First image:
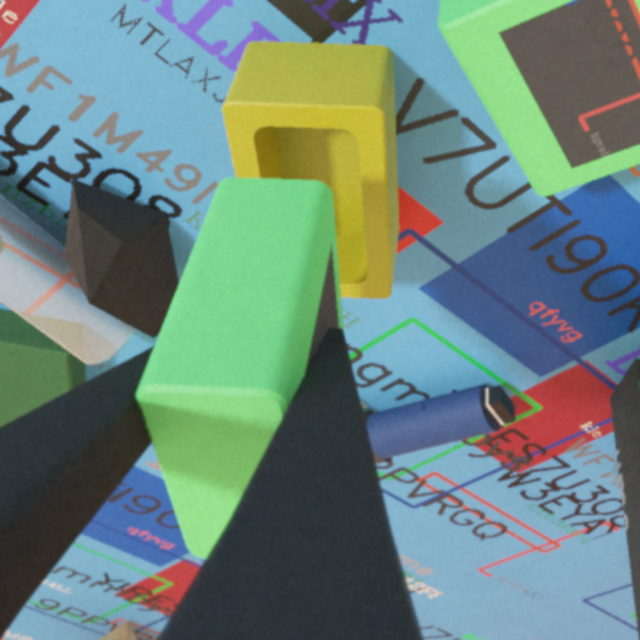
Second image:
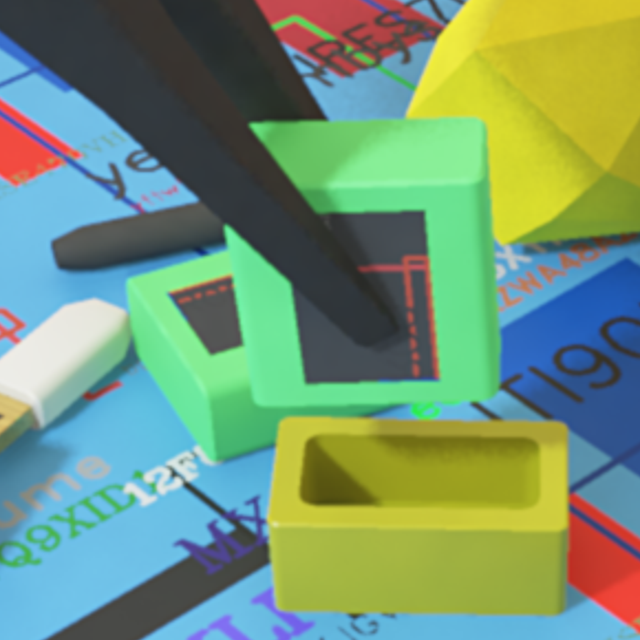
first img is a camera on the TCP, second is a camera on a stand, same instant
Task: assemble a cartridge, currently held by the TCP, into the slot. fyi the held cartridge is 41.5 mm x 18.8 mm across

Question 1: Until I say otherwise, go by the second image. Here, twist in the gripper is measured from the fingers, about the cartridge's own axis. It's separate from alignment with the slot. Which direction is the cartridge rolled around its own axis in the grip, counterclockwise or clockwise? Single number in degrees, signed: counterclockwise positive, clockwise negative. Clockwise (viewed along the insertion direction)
0
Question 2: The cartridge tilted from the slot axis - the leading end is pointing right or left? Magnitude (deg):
3° right
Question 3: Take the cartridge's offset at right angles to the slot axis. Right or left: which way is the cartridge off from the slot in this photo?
It's off to the left.
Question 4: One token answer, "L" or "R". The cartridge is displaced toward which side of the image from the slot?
L
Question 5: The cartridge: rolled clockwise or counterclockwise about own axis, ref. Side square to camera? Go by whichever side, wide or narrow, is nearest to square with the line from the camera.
clockwise
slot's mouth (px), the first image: [314, 211]
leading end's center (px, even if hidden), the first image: [286, 270]
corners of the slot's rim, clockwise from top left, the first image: [251, 125], [357, 129], [368, 284], [278, 281]
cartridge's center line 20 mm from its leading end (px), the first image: [264, 356]
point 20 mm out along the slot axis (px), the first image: [298, 285]
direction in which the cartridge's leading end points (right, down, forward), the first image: [0.03, -0.64, 0.77]
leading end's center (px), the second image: [378, 372]
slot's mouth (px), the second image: [420, 470]
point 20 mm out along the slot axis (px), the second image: [418, 381]
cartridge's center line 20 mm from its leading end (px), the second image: [367, 274]
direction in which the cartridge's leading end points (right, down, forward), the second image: [0.04, 0.69, 0.72]
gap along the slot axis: 23 mm
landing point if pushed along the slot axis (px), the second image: [382, 473]
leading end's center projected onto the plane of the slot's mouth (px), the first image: [307, 186]
